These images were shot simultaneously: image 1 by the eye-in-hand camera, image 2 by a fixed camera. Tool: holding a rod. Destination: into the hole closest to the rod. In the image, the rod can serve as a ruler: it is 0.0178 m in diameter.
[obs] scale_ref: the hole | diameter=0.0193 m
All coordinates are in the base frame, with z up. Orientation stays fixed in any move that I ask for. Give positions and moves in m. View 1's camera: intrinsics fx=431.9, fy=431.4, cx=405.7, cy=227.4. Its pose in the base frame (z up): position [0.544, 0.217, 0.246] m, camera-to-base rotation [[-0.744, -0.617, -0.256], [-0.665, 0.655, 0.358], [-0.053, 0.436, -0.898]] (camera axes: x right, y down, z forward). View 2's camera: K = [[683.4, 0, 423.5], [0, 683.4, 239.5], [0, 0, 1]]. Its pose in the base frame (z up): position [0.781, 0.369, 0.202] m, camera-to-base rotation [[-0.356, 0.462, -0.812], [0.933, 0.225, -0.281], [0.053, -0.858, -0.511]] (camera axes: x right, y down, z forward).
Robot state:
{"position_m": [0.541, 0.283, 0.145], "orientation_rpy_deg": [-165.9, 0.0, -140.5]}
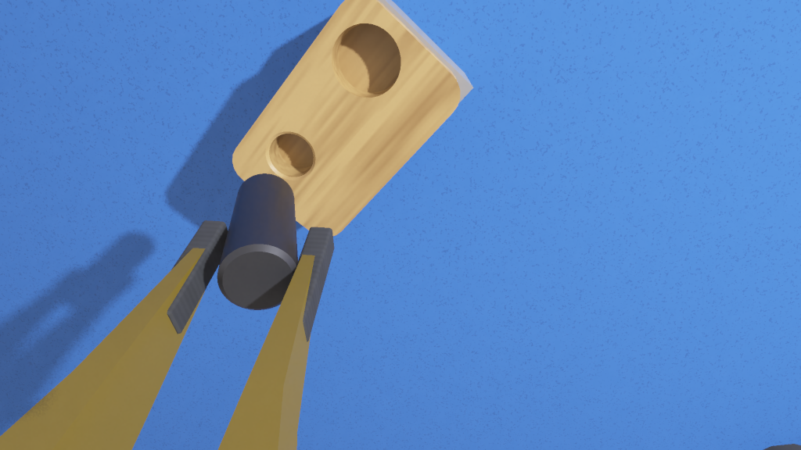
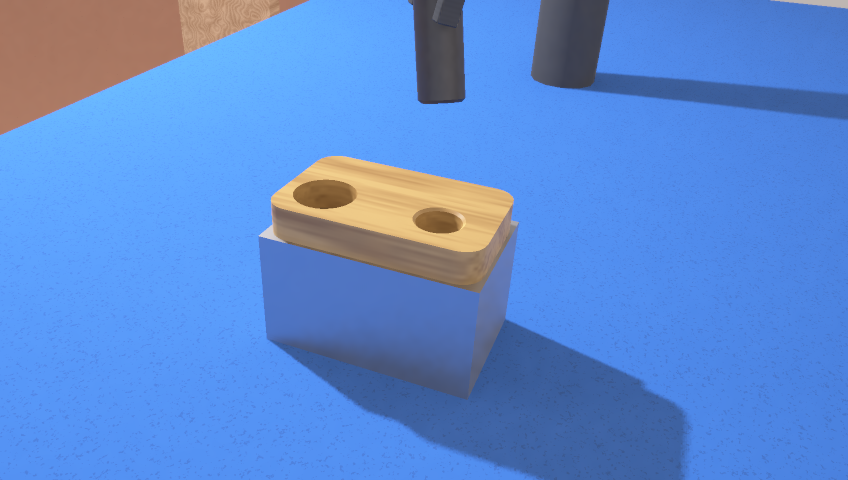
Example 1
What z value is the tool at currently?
0.145

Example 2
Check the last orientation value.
[-165.9, 0.0, -140.5]

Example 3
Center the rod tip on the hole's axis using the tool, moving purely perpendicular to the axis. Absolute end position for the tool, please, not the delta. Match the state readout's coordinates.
[0.545, 0.287, 0.145]

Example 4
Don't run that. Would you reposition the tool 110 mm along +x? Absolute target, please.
[0.651, 0.283, 0.145]
